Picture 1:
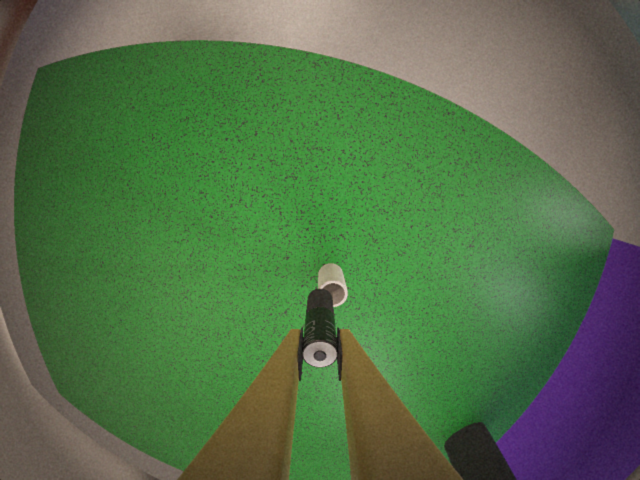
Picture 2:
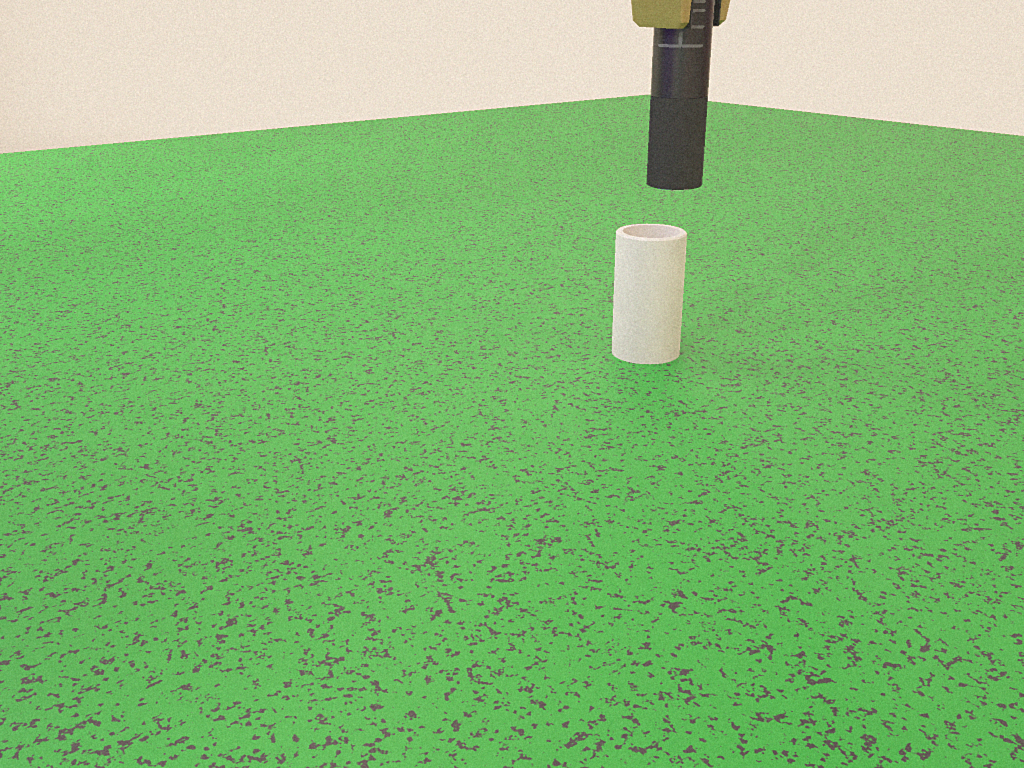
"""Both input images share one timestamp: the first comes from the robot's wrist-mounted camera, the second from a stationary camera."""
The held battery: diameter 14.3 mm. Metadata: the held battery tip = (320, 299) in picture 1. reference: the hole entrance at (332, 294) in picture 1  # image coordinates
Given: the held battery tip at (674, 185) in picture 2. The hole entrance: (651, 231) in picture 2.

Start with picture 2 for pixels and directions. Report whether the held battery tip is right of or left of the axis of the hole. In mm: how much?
right, 5.2 mm

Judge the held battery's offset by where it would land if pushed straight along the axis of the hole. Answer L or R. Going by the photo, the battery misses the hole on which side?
R

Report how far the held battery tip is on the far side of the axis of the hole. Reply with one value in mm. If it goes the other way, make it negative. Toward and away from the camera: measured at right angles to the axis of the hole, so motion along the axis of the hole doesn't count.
6.1

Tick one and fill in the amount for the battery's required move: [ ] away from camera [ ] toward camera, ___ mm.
Toward camera, 6.1 mm
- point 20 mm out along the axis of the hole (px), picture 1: (334, 309)
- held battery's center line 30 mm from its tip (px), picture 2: (680, 64)
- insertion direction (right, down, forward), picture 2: [0.00, 0.93, 0.37]
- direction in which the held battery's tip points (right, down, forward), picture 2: [0.00, 0.93, 0.37]
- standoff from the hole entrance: 10.8 mm
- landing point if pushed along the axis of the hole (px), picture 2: (671, 226)
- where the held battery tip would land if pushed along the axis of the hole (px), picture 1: (320, 291)
